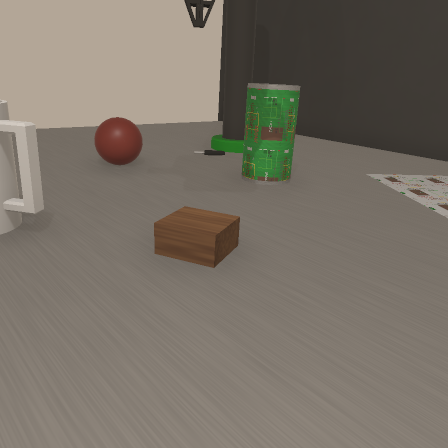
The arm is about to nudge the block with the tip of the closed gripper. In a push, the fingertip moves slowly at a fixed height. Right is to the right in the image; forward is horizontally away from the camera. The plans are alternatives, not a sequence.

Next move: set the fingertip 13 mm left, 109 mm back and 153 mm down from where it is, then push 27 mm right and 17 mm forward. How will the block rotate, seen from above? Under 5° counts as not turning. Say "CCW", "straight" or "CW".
CCW

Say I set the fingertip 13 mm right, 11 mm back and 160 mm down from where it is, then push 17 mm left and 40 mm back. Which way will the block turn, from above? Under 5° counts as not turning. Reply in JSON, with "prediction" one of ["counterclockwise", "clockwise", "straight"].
{"prediction": "counterclockwise"}

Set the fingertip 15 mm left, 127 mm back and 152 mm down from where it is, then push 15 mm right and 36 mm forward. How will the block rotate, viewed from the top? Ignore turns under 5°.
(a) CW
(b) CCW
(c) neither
c

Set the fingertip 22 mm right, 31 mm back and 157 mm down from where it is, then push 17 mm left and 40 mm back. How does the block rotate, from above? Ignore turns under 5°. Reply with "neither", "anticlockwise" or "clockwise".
anticlockwise

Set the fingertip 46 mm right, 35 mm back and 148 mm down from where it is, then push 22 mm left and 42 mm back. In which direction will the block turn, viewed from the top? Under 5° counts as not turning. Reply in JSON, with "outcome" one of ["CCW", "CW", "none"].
{"outcome": "CW"}

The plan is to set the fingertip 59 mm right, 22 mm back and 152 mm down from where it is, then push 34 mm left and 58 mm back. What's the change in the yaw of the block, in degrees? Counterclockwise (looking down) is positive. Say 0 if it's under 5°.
-35

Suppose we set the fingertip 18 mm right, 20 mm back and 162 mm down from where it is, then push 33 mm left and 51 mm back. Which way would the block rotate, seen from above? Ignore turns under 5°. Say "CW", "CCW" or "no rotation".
CCW

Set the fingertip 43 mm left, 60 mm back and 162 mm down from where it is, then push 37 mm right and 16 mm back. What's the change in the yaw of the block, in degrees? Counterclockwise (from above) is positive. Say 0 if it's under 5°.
21
